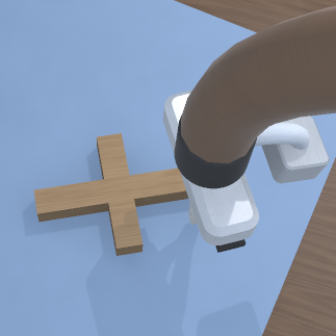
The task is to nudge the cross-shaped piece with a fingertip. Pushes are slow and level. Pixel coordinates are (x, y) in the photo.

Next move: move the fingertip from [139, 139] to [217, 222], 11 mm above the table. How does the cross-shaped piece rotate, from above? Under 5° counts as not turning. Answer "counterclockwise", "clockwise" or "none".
clockwise
